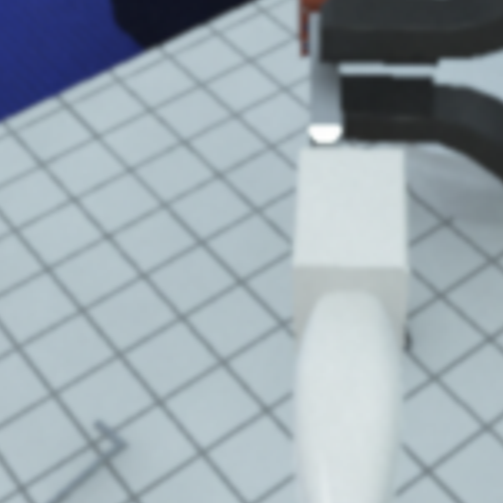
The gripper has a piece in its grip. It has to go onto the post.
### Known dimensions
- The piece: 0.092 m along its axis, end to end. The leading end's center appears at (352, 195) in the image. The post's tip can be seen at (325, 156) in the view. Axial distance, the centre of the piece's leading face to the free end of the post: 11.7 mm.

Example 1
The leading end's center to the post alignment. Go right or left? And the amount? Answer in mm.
3.5 mm left

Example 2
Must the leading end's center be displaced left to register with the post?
yes

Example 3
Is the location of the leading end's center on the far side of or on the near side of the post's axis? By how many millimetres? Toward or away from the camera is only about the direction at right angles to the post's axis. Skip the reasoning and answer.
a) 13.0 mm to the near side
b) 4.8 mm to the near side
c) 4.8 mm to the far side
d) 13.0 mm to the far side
b

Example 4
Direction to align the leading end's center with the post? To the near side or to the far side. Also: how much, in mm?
4.8 mm to the far side

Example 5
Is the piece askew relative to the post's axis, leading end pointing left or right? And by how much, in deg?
2° right

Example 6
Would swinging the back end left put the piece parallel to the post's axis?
no
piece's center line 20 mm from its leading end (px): (349, 322)
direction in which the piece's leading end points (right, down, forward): [0.01, -0.69, 0.73]
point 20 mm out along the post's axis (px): (326, 270)
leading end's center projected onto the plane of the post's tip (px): (350, 130)
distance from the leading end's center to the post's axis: 5.9 mm
